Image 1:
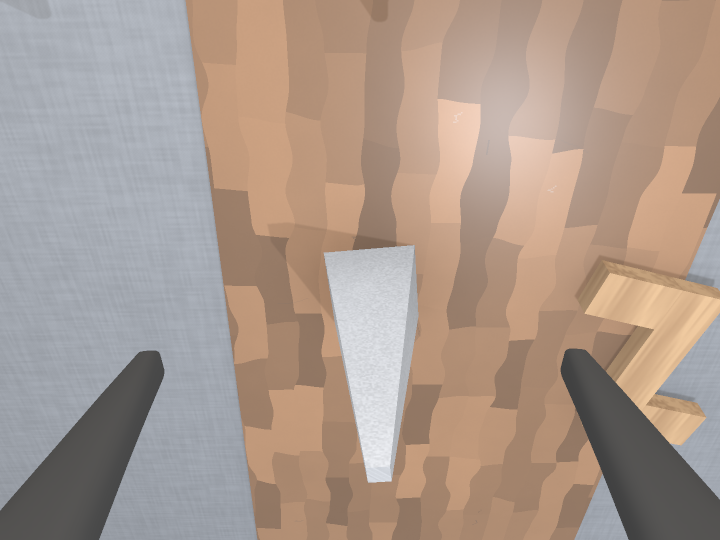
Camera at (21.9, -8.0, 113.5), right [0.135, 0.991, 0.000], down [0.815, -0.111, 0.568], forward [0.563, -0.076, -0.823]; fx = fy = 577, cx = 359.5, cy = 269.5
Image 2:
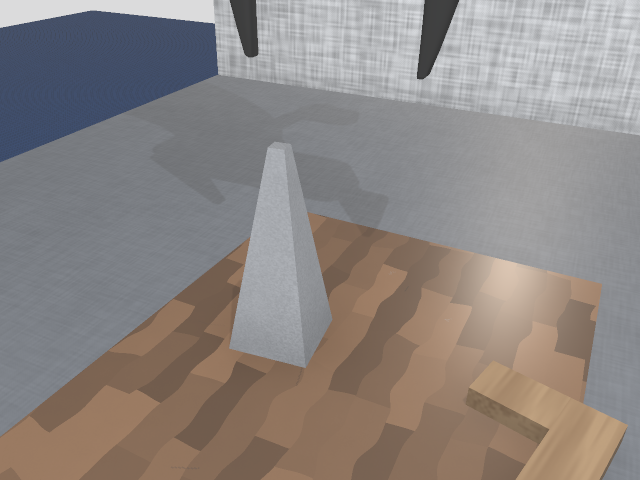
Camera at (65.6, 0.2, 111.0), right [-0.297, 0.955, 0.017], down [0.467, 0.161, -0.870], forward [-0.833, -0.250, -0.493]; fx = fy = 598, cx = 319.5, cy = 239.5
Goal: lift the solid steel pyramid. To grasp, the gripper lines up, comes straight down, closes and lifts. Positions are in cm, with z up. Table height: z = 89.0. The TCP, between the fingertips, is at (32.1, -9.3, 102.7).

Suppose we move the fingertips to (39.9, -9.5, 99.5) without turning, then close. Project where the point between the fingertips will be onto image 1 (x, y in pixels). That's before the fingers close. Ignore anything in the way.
(383, 453)

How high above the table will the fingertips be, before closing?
10.5 cm

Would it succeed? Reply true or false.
true

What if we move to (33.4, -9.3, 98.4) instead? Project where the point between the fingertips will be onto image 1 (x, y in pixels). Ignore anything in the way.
(367, 297)

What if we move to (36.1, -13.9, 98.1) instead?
(253, 365)

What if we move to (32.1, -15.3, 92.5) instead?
(216, 200)

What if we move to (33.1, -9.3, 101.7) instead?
(367, 362)

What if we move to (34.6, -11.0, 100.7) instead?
(319, 380)

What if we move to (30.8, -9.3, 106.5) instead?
(354, 453)

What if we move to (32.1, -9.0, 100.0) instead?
(372, 296)

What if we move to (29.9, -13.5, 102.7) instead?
(177, 313)
